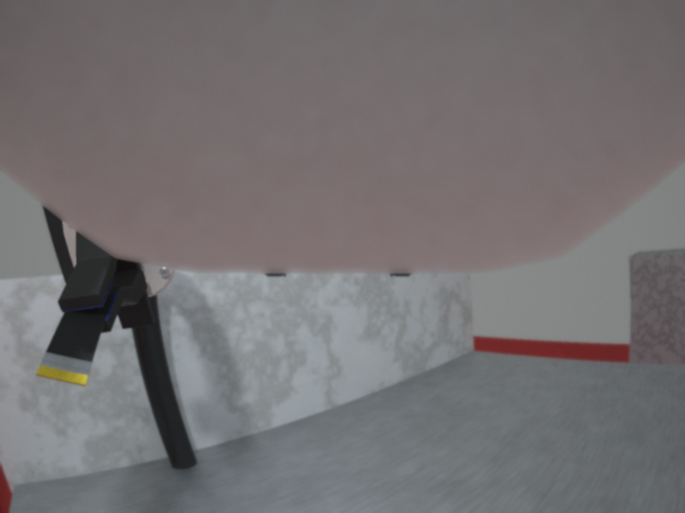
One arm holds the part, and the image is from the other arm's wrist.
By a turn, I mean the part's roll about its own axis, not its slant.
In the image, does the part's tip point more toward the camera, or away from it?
toward
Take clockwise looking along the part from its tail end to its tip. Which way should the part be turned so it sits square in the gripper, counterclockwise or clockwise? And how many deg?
clockwise, 22 degrees
